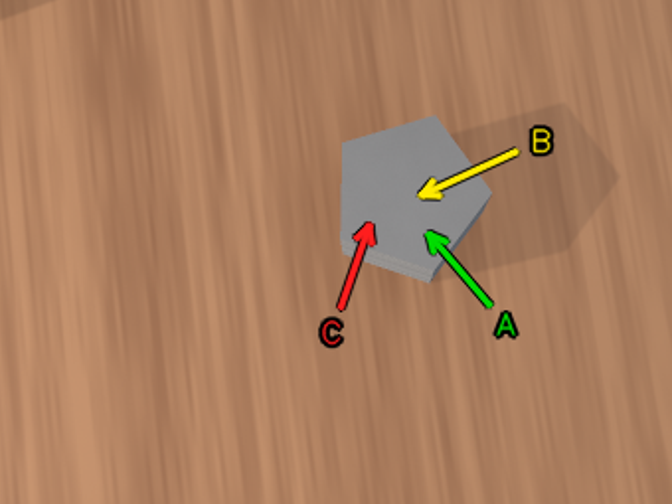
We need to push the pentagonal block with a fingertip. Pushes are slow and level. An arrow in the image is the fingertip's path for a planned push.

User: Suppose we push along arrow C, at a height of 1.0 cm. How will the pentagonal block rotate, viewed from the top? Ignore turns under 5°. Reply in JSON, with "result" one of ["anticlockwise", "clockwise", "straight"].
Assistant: {"result": "clockwise"}

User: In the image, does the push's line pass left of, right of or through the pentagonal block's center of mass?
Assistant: Left of it

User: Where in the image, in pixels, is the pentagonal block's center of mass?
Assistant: (407, 201)

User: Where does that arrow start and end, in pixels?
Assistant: From (340, 307) to (369, 225)
